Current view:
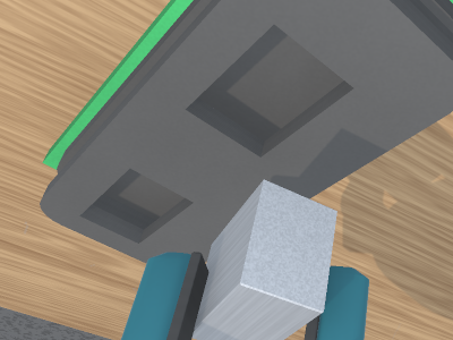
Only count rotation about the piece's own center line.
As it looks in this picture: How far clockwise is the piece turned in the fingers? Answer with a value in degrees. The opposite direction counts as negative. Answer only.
31
